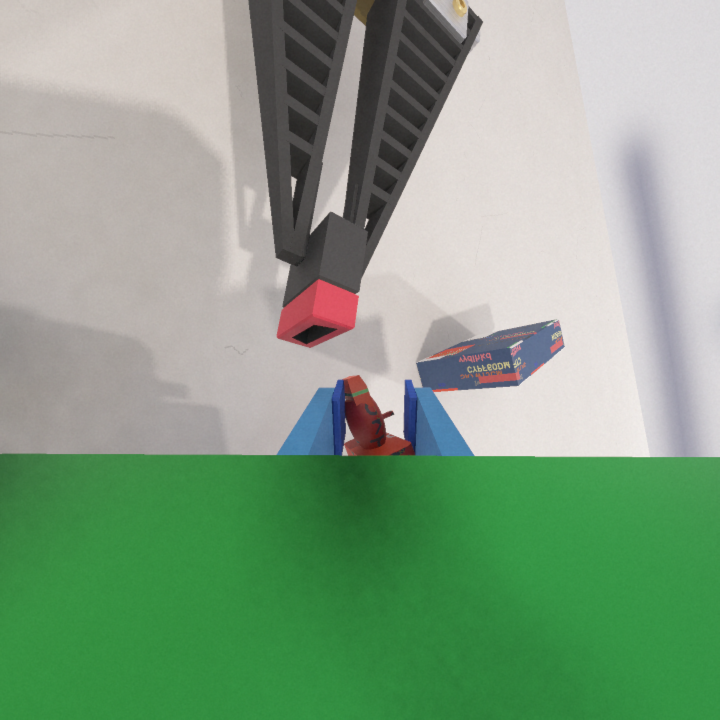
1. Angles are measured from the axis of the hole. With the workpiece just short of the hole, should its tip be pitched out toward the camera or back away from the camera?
Back away from the camera

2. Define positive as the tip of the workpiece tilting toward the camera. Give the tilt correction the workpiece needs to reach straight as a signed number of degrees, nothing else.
-14

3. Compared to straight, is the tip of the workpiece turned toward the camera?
Yes

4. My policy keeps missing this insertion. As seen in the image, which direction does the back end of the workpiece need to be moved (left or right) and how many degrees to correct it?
Left, 29 degrees

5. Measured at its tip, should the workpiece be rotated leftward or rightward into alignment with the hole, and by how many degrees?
Rightward, 29°

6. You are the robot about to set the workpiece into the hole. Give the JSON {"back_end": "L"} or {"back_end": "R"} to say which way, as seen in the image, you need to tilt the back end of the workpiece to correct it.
{"back_end": "L"}

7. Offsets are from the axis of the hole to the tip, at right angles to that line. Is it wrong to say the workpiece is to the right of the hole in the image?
No

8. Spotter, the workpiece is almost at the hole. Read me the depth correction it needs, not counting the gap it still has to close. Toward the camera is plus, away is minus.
+26.9 mm
